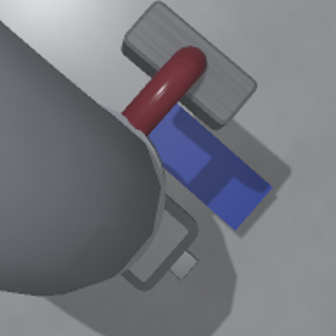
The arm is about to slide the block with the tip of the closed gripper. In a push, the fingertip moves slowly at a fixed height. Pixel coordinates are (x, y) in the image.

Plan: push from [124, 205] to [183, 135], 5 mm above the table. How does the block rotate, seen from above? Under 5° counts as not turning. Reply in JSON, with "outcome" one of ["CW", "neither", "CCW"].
{"outcome": "CW"}
